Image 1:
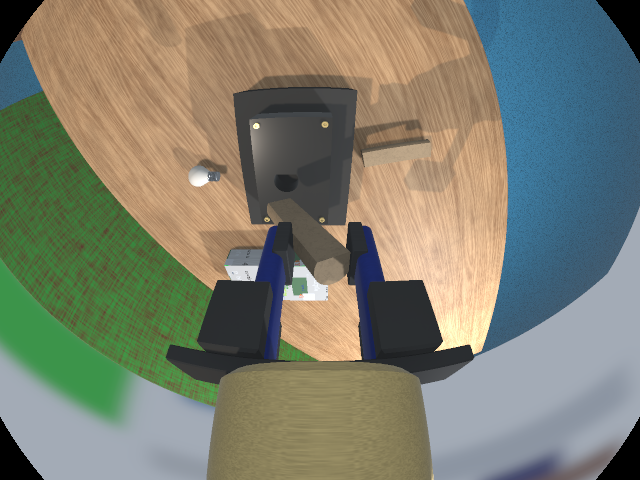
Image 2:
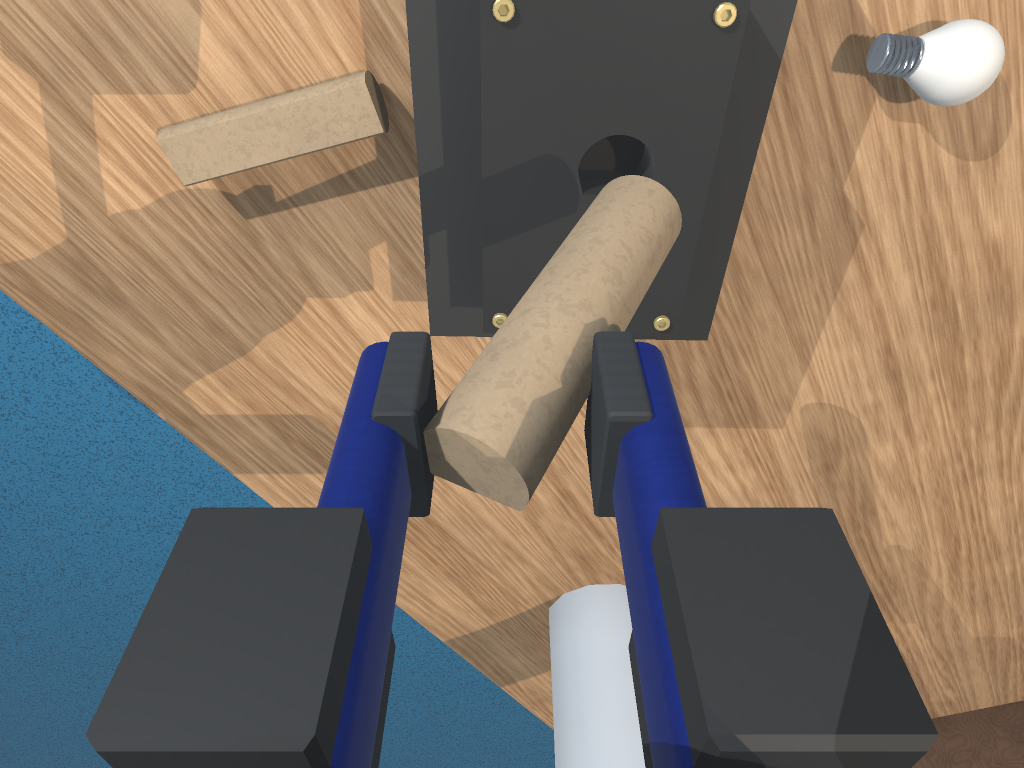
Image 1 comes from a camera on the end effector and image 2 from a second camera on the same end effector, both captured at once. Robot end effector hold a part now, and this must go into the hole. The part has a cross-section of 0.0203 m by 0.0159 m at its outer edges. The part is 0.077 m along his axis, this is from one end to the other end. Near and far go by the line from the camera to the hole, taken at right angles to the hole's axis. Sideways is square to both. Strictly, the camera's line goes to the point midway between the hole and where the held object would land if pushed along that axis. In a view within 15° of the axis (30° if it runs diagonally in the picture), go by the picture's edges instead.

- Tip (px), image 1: x=280, y=207
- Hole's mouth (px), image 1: x=286, y=181
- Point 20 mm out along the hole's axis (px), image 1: x=282, y=192
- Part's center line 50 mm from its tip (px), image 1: x=309, y=239
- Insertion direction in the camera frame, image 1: [0.00, -0.65, 0.76]
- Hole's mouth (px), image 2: x=615, y=173
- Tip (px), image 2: x=637, y=216
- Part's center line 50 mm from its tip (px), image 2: x=543, y=361
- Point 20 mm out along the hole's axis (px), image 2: x=625, y=206
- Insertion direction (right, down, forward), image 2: [0.00, -0.65, 0.76]
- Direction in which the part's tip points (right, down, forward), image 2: [0.45, -0.68, 0.58]
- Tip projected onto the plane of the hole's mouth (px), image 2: x=618, y=157
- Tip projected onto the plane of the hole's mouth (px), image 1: x=286, y=185
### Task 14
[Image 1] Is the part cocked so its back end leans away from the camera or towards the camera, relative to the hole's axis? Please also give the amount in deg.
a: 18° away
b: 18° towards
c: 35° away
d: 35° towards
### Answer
b
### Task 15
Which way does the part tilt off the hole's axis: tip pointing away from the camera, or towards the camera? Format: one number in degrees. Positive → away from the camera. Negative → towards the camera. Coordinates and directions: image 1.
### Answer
18
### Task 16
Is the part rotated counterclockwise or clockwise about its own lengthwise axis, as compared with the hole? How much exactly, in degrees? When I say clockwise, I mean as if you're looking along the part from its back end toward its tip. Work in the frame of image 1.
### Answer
Counterclockwise, 1°
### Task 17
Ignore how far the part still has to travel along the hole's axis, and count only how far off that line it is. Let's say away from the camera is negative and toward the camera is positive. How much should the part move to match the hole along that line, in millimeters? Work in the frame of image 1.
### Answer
+4 mm
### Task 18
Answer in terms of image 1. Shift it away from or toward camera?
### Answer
Toward
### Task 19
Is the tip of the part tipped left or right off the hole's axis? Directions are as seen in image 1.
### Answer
Left
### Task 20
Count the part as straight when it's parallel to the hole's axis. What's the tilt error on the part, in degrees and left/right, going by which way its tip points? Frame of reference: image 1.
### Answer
23° left
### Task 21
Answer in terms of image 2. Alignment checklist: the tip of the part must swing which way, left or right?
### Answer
left
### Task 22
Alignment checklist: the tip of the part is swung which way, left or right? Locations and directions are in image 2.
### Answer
right
